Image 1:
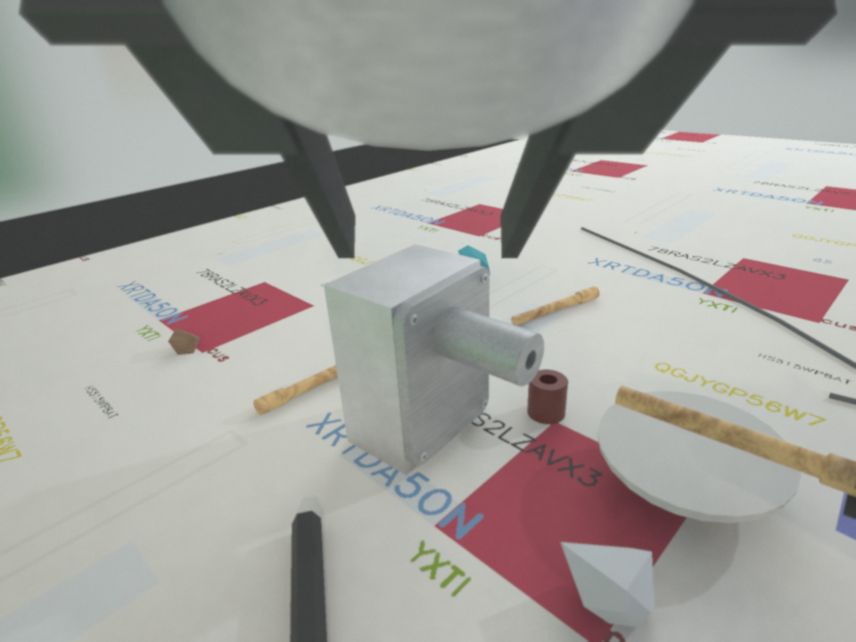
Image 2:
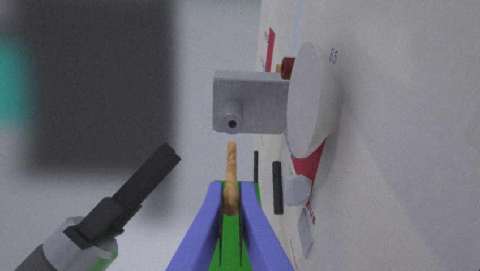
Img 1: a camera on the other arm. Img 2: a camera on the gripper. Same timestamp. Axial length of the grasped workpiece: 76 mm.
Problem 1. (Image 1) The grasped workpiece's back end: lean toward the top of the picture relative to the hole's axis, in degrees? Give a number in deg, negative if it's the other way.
0
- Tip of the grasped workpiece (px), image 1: (619, 394)
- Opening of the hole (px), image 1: (530, 360)
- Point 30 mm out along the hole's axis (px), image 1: (605, 386)
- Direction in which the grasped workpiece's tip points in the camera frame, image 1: [-0.77, -0.27, 0.58]
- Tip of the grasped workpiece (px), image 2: (231, 144)
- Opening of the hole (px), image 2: (232, 124)
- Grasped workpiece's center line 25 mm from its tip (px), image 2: (231, 161)
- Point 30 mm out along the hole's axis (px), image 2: (232, 138)
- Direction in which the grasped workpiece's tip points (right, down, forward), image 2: [-0.02, -0.46, 0.89]
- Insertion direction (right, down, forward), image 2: [-0.02, -0.46, 0.89]
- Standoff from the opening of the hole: 36 mm
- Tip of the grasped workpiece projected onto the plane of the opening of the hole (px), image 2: (232, 126)
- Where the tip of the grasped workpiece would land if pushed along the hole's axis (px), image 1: (527, 362)
